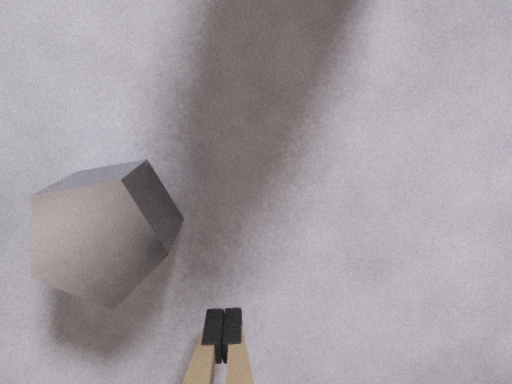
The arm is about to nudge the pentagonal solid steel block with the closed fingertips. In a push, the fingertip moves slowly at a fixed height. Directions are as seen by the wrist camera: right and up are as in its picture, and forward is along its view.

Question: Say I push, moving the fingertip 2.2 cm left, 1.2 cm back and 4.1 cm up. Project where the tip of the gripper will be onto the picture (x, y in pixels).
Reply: [156, 207]

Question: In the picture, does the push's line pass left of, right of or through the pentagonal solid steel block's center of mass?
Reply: Right of it

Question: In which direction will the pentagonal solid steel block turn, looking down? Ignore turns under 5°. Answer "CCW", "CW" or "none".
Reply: CCW

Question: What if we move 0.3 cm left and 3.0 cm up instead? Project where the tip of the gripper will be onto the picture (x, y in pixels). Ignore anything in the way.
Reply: [217, 235]

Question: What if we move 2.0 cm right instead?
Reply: [280, 317]

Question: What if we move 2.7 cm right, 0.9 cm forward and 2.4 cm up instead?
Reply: [296, 247]

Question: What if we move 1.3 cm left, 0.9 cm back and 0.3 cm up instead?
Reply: [185, 315]
